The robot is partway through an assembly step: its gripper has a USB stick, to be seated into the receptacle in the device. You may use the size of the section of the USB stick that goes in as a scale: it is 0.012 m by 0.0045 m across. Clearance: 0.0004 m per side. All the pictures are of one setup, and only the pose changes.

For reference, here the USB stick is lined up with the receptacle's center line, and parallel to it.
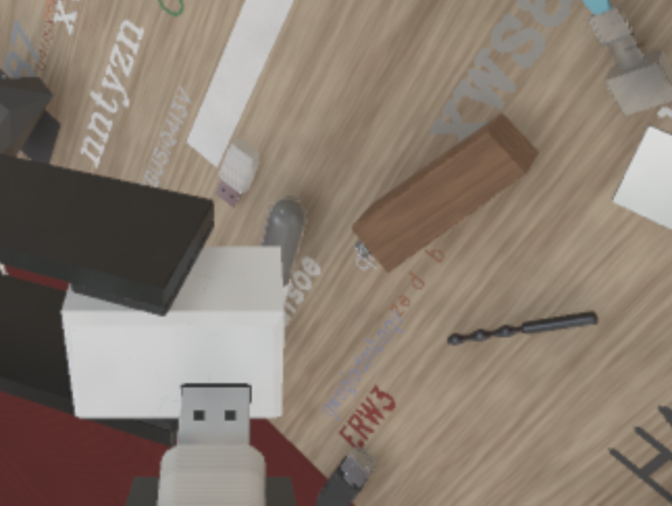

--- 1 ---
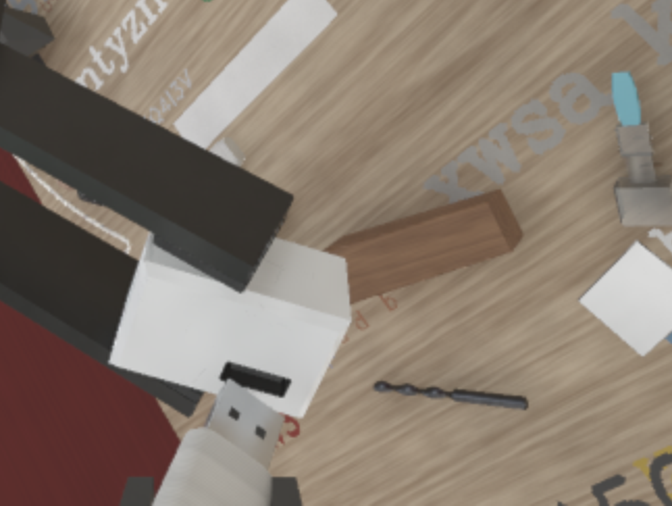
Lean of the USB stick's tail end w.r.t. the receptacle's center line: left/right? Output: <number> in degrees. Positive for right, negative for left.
-15

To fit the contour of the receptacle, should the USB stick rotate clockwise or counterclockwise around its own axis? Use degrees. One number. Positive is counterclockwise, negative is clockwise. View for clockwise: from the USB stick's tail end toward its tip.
+9

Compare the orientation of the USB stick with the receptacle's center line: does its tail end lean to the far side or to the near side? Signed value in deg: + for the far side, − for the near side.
-4

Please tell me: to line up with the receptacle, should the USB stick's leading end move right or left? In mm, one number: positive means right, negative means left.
0

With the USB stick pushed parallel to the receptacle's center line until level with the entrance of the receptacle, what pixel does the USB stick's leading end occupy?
(252, 385)

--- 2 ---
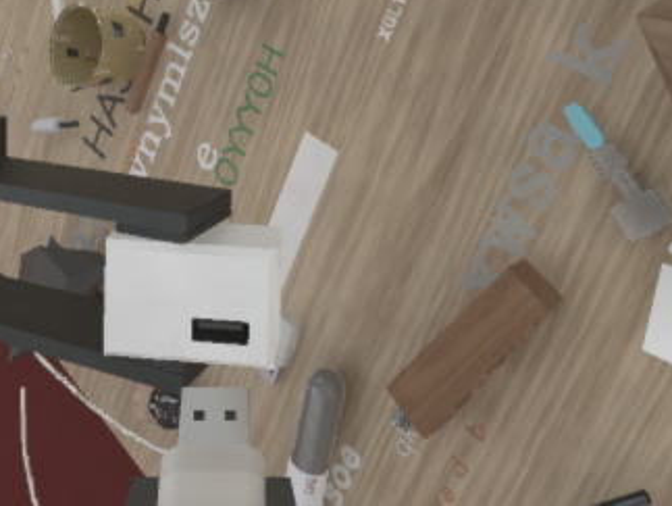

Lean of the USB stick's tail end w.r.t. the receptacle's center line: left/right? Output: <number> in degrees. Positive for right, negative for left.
+12

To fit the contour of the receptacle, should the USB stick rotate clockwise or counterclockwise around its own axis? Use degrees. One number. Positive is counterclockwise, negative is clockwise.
0

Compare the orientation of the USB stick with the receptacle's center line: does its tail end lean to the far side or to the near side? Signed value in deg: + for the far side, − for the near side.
+21

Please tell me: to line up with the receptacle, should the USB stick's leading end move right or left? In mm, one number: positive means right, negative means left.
-3

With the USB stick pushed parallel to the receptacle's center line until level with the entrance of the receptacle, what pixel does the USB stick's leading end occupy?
(235, 328)

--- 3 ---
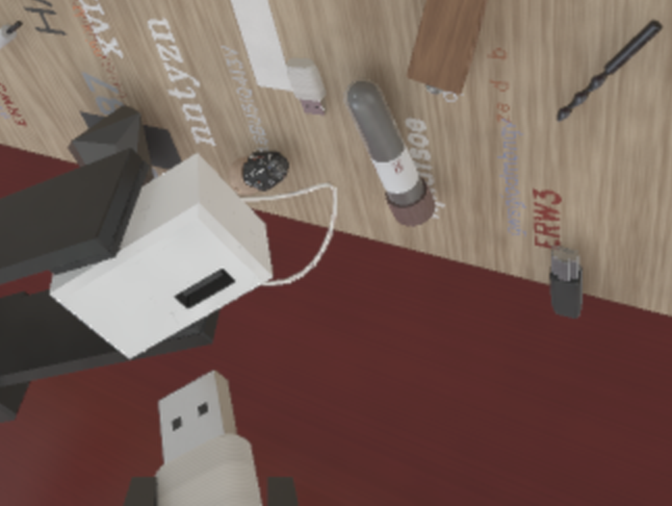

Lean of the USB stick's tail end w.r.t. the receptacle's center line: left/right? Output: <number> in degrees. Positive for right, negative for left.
+6

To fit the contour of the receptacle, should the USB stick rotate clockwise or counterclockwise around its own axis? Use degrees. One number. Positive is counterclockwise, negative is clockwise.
+4

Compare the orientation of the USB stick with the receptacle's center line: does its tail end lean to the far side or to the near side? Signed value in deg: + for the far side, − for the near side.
+4

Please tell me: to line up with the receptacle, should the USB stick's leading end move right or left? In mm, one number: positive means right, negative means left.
+3

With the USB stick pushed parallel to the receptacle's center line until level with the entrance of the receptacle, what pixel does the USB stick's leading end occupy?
(190, 288)

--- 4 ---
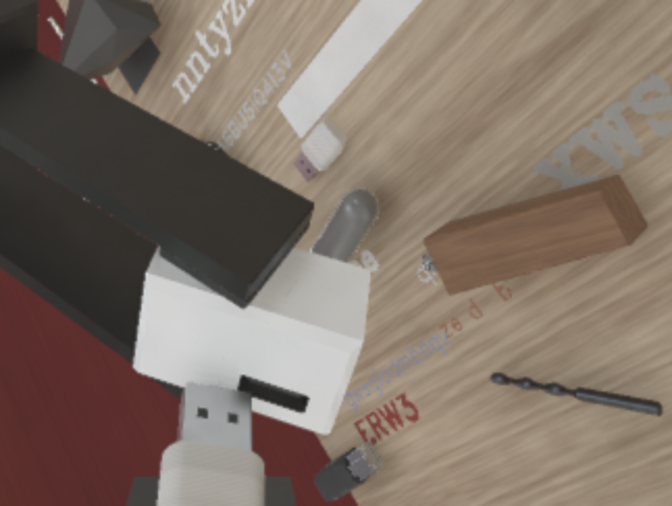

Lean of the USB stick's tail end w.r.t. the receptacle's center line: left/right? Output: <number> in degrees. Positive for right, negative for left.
+13

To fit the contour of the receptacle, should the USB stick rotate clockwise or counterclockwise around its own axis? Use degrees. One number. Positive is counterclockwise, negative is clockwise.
+4

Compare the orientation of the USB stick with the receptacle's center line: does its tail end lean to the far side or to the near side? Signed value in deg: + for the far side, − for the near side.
-5

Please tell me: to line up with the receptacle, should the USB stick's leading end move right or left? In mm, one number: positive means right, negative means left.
+10

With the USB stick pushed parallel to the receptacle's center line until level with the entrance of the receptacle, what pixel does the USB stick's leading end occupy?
(218, 386)

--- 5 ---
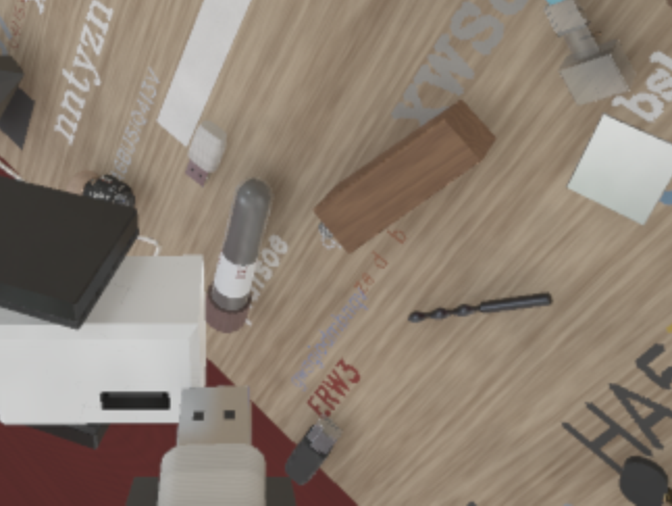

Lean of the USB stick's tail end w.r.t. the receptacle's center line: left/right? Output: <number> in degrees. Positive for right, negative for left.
0

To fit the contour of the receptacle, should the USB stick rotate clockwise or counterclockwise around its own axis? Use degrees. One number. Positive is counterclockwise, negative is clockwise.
-3

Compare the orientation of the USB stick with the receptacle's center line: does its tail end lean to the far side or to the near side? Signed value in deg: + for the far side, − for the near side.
-3

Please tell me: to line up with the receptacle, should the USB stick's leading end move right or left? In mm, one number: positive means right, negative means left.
-14

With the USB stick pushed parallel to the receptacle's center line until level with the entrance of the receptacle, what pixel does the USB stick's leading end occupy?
(216, 391)

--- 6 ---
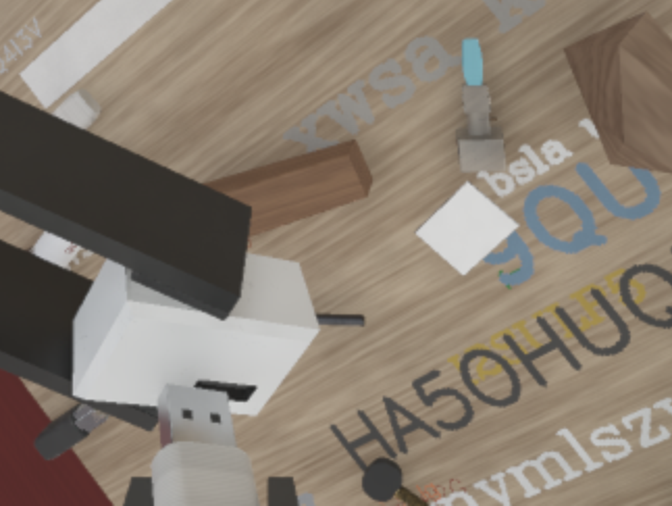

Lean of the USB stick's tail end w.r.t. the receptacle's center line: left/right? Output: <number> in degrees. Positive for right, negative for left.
+1

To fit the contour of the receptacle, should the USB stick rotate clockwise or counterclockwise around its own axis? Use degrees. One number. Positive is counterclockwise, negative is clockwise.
0

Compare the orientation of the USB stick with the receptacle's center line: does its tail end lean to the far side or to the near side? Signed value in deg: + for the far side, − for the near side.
-7

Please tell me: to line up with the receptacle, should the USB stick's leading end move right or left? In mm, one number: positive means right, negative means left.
+6

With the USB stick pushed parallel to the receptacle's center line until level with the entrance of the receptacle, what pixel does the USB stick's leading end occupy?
(189, 379)

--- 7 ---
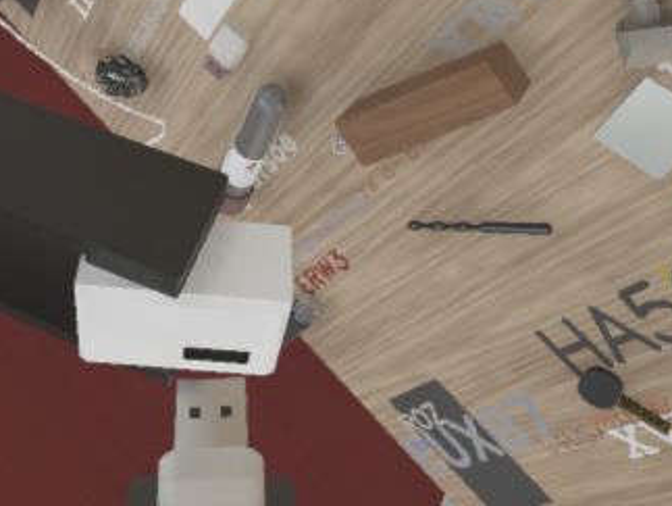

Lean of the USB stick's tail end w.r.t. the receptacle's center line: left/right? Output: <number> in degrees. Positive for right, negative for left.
+3

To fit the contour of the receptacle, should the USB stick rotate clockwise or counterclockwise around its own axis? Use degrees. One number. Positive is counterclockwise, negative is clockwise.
-6

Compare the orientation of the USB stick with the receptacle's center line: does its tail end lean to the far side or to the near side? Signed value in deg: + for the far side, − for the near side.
-3

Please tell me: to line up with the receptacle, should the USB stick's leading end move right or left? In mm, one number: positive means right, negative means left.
+1

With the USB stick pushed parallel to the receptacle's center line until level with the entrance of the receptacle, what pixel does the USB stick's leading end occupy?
(214, 342)
